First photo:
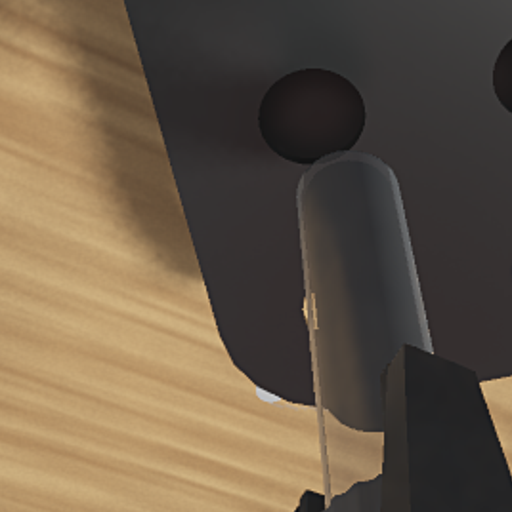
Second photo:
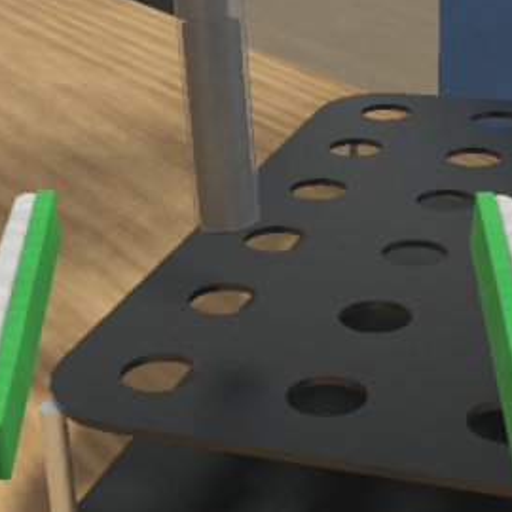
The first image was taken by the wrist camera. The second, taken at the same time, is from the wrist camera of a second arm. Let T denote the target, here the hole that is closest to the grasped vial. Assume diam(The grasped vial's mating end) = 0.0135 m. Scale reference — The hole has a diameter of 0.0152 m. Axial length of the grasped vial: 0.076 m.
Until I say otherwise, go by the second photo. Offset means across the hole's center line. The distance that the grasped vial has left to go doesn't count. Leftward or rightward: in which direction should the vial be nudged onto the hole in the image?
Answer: Leftward
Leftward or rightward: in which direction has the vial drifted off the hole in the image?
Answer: Rightward
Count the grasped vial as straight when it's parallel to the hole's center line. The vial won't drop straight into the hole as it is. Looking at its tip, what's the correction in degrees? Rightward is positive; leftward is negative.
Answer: -2°
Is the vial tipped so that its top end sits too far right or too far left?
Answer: left
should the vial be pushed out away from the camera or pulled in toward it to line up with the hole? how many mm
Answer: pushed out away from the camera, 3.0 mm
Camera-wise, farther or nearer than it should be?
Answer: Nearer
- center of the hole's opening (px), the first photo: [312, 117]
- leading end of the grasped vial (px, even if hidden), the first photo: [347, 191]
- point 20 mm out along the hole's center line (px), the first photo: [325, 188]
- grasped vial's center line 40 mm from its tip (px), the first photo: [375, 379]
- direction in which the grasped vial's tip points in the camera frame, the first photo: [-0.13, -0.60, 0.79]
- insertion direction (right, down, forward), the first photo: [-0.15, -0.59, 0.79]
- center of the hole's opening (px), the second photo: [223, 298]
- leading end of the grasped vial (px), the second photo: [227, 223]
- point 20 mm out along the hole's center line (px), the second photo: [218, 211]
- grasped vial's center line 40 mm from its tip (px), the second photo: [211, 34]
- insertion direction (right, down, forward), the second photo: [0.03, 0.92, 0.38]
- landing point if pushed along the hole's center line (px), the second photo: [232, 303]
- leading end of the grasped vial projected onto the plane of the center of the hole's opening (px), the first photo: [334, 126]
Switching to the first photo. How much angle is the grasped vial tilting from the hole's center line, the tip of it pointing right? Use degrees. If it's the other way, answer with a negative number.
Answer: 2
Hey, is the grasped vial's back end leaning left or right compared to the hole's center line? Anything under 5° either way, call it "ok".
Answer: ok
